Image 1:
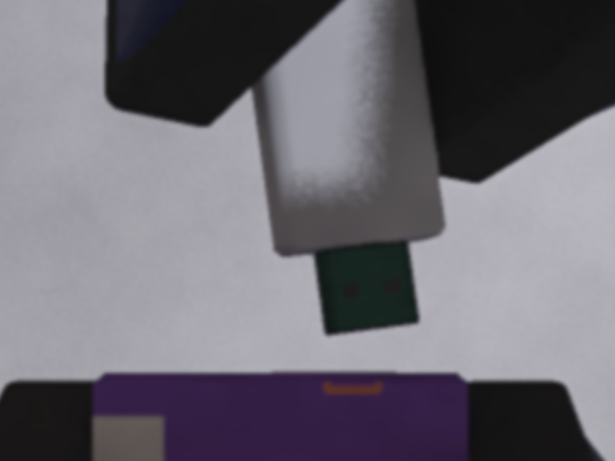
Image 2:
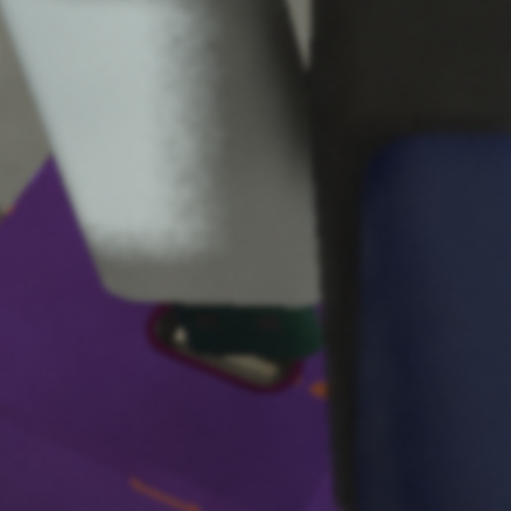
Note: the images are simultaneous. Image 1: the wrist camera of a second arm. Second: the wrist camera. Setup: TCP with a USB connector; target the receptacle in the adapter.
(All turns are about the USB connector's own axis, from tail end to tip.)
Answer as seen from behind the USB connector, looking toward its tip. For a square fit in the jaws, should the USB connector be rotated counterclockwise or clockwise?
Counterclockwise

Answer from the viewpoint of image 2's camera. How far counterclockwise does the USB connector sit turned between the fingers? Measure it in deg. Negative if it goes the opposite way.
-13

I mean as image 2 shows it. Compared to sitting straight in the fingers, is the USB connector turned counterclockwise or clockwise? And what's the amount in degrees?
13° clockwise

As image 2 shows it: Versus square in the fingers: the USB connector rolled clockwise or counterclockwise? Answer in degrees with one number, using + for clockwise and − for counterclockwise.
13
